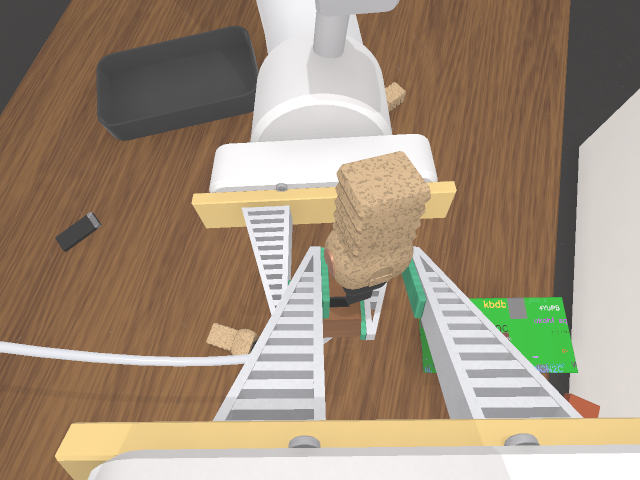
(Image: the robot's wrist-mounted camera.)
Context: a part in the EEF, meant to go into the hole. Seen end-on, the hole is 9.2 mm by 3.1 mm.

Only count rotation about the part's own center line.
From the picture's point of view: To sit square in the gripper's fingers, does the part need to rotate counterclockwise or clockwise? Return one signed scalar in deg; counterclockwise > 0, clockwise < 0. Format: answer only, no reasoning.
-19
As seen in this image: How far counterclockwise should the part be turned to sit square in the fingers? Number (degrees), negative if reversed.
-19
